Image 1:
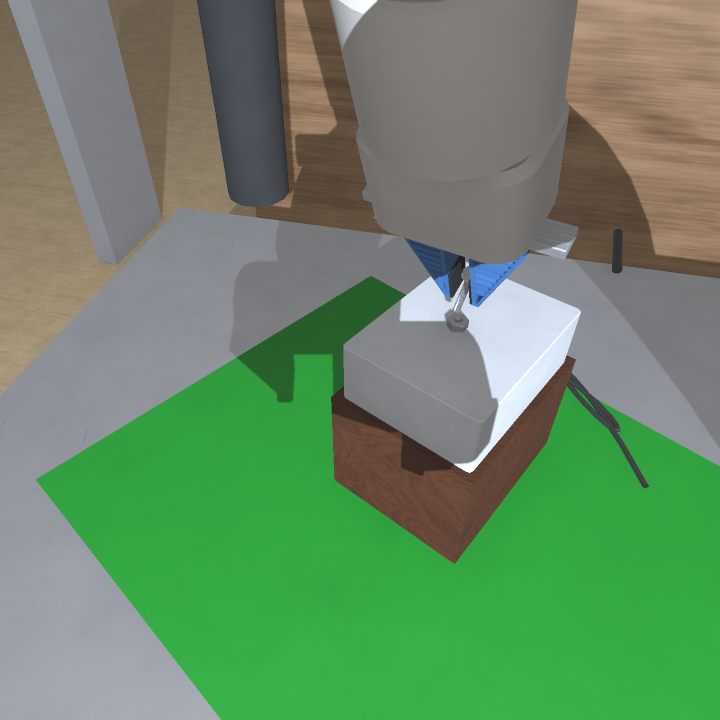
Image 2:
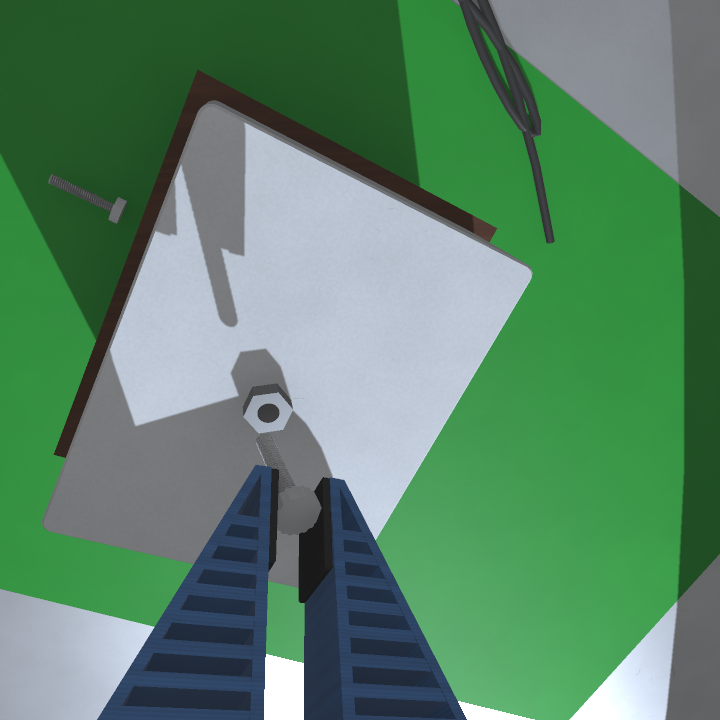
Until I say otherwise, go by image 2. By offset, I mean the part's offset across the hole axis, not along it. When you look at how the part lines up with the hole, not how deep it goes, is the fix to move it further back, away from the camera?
No

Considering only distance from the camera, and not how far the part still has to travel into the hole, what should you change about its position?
Move it closer to the camera

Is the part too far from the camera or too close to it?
Too far from the camera, by 2.3 mm.

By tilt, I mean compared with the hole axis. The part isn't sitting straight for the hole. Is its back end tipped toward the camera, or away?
Away

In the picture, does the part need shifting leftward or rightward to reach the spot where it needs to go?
It needs shifting rightward.

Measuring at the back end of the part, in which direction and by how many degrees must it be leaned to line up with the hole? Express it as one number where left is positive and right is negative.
+11°

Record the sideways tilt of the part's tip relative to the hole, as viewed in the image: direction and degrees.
Left, 11°
